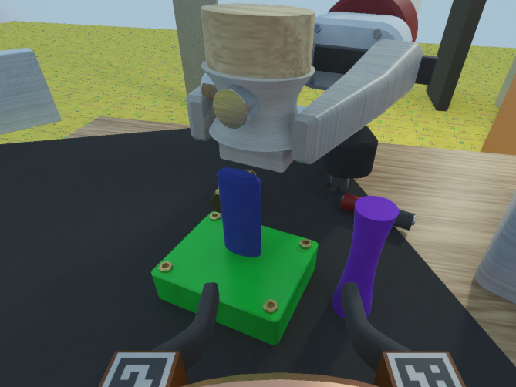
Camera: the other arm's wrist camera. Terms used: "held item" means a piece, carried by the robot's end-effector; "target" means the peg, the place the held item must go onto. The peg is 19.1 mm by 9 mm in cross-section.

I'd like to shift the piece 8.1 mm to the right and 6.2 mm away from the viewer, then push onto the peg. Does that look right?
Not yet. That move goes the wrong way. Move the piece 8.1 mm to the left and 6.2 mm away from the viewer. Then push it straight on.
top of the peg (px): [238, 172]
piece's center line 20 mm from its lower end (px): [258, 100]
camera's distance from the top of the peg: 13.2 cm
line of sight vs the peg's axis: 60°
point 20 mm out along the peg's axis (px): [235, 122]
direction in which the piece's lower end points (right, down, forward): [-0.02, 0.76, 0.64]
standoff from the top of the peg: 9.6 mm
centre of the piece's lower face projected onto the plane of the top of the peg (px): [259, 180]
